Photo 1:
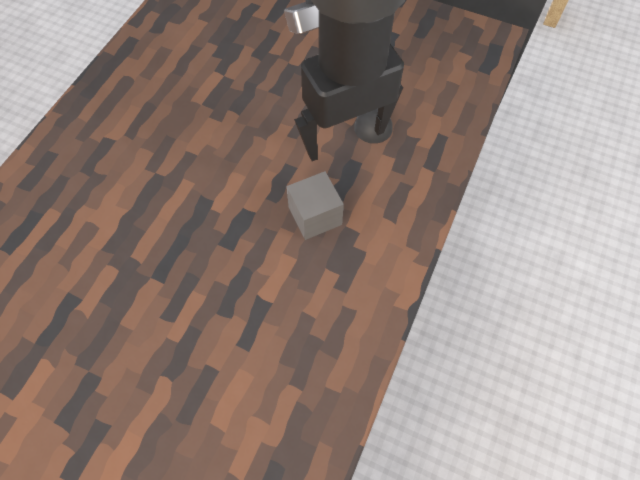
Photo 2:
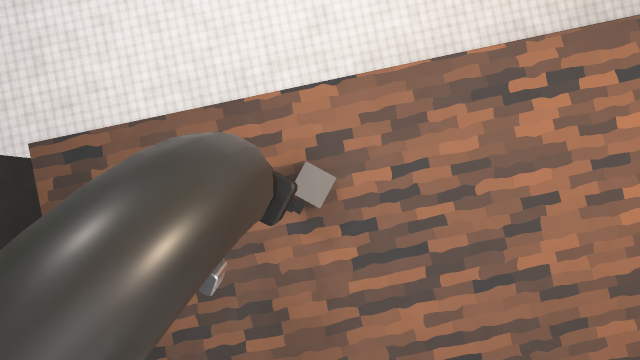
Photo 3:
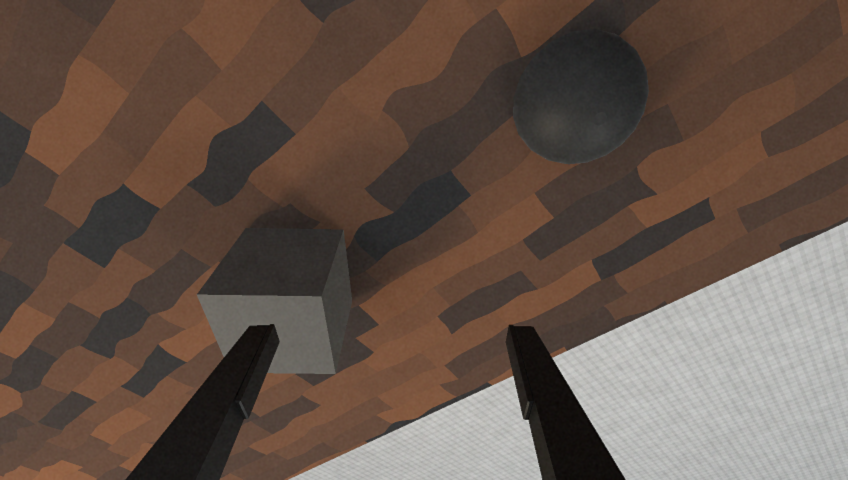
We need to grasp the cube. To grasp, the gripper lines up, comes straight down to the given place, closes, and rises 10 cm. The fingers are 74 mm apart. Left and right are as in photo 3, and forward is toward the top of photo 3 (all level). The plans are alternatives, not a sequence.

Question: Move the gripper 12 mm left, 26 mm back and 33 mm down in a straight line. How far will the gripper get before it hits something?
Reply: About 32 mm

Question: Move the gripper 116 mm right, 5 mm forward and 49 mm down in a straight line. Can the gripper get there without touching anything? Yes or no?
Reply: Yes

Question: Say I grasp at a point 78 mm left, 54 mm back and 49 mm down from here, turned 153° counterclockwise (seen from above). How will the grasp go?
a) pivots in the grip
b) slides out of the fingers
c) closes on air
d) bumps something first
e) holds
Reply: b

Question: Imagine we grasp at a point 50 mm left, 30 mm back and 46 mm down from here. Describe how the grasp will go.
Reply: It's held firmly, and lifts cleanly.

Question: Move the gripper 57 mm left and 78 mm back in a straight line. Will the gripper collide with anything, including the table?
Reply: No

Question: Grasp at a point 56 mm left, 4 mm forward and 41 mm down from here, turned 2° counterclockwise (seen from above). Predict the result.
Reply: The fingers miss it, and close on air.

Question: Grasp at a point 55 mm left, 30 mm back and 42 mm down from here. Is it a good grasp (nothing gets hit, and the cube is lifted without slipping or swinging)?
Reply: Yes

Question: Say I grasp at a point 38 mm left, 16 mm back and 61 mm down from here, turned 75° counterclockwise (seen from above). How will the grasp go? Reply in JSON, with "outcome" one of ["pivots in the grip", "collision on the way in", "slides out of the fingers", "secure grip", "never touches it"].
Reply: {"outcome": "collision on the way in"}

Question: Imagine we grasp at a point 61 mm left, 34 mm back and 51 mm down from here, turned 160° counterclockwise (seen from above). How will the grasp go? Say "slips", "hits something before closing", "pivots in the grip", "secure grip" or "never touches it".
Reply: secure grip

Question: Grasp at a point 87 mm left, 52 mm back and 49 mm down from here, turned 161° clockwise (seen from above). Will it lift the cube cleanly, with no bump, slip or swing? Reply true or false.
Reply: false

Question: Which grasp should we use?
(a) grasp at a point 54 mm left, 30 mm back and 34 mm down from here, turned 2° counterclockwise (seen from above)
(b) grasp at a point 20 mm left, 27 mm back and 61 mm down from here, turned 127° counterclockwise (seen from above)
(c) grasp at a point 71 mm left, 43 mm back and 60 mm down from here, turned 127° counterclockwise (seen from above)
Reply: (a)

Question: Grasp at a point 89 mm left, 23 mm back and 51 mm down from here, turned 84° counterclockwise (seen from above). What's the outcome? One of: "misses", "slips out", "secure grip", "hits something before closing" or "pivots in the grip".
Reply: misses

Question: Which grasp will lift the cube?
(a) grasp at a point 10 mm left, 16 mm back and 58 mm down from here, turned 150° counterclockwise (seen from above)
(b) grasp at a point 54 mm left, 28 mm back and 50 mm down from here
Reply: (b)
